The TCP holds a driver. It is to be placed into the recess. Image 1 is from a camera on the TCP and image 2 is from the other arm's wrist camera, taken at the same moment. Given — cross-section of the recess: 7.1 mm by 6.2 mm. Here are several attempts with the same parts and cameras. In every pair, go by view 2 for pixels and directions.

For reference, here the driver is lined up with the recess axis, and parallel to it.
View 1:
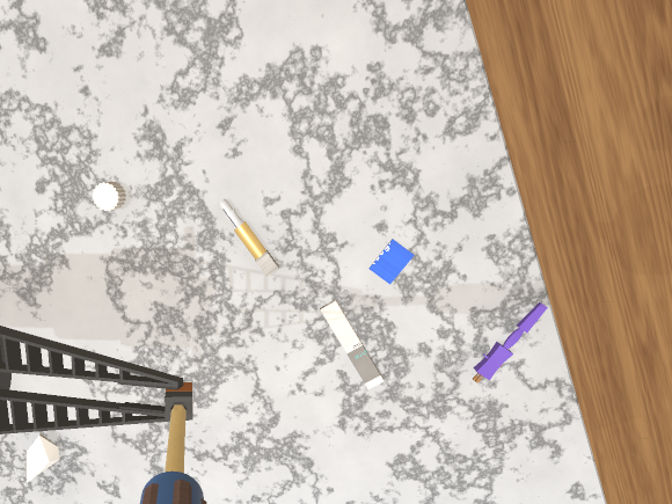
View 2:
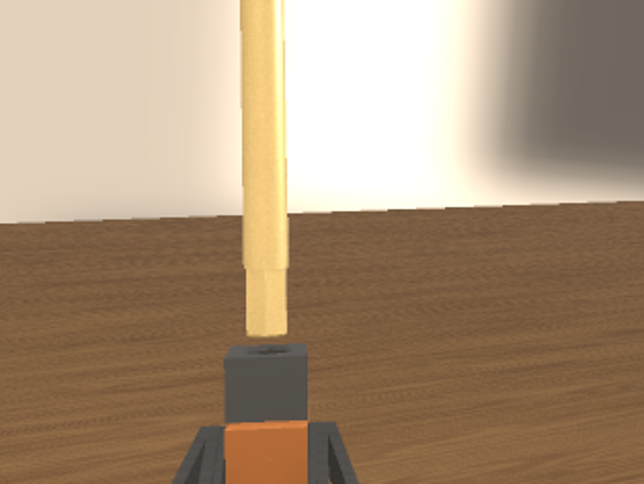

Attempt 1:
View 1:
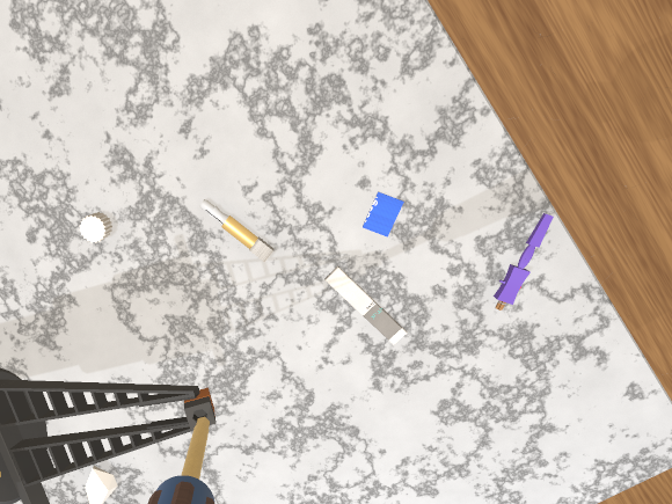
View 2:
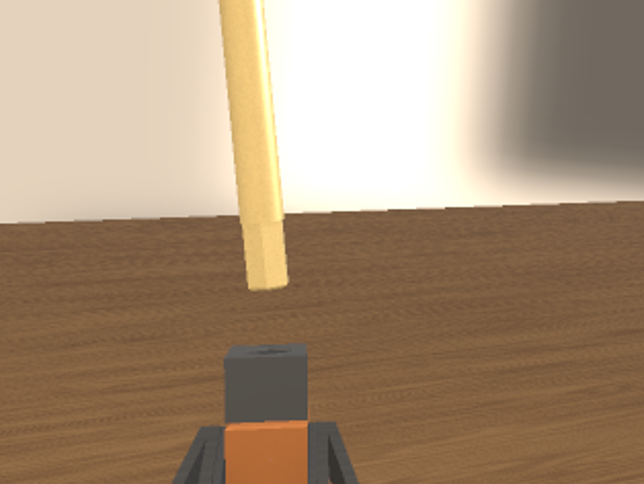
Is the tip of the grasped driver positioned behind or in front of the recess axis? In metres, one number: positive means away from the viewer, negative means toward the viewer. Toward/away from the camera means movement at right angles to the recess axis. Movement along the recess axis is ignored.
0.0012
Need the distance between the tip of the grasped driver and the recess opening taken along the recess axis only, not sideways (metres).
0.0091 m

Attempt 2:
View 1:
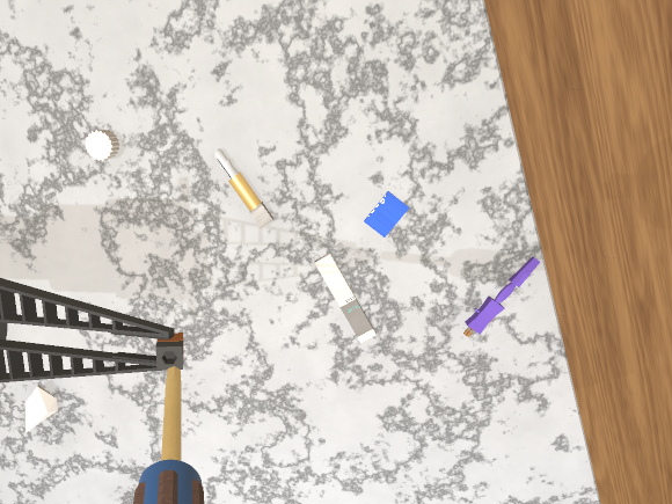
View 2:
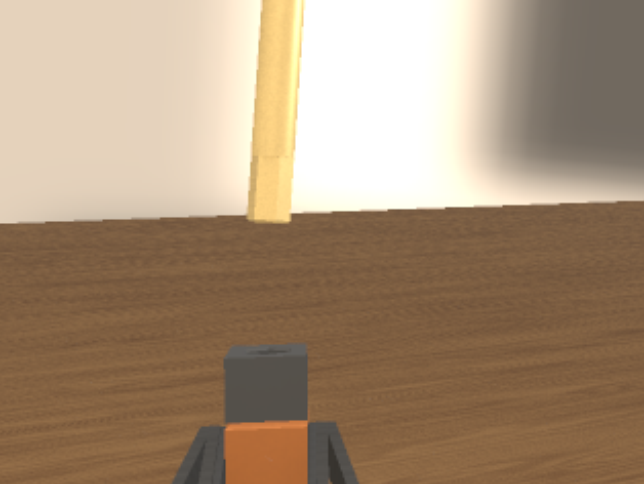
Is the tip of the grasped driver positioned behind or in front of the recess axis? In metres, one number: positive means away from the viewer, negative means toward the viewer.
0.0025
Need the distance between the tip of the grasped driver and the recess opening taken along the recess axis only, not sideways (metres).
0.0188 m

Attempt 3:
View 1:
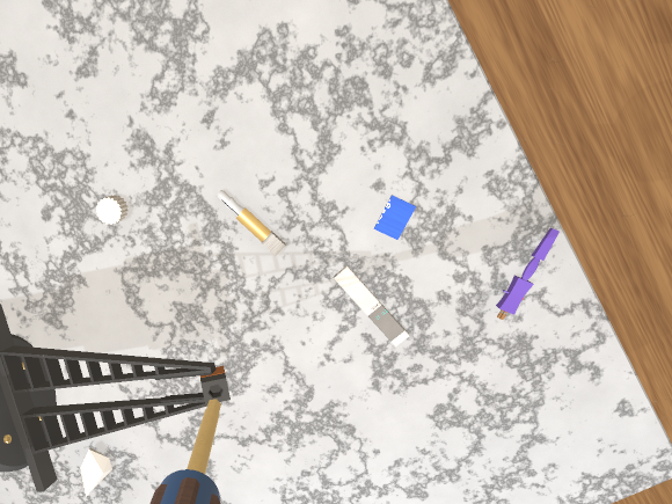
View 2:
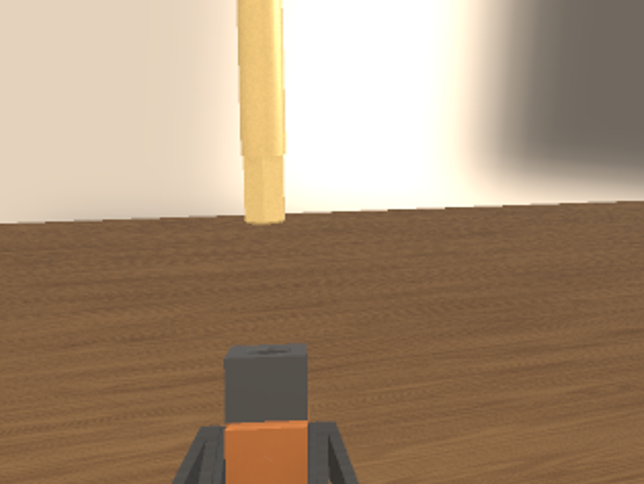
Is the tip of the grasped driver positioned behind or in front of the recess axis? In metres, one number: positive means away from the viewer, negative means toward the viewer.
-0.0015
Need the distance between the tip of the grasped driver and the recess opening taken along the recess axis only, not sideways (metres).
0.0190 m

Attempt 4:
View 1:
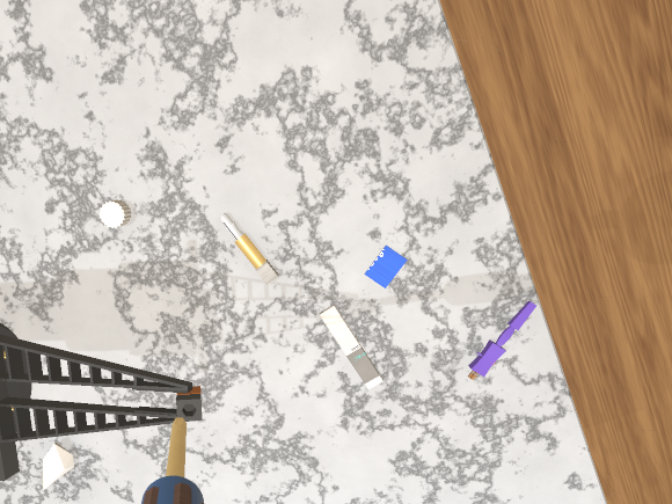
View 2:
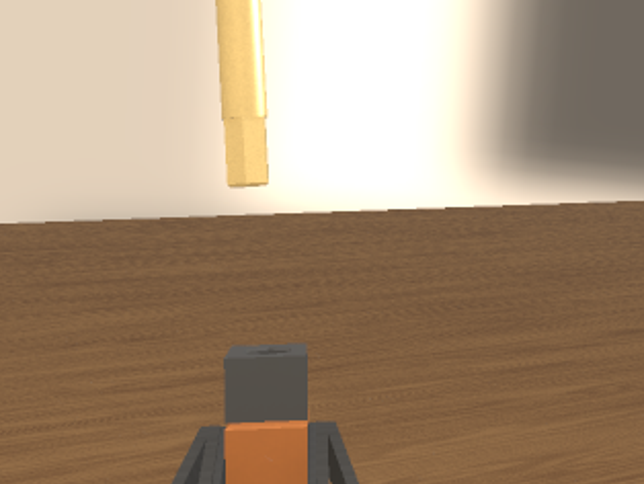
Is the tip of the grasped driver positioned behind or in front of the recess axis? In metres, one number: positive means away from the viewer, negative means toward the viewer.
-0.0041
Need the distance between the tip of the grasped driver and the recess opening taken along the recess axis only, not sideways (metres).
0.0242 m

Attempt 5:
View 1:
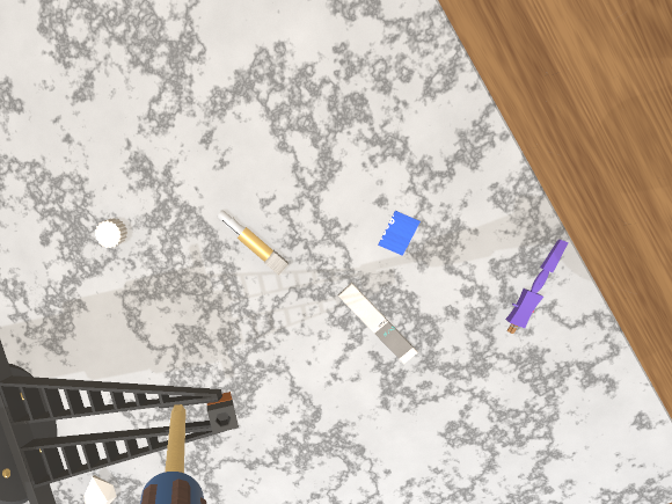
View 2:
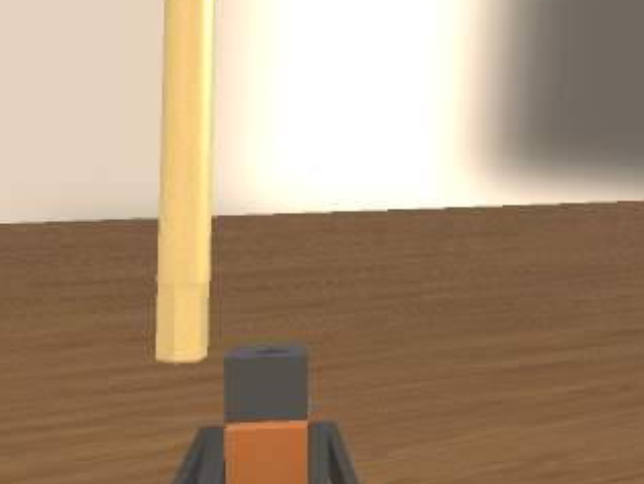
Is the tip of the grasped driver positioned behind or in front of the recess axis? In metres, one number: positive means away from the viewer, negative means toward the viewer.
-0.0179
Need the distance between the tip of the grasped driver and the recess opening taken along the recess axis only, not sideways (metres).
0.0018 m
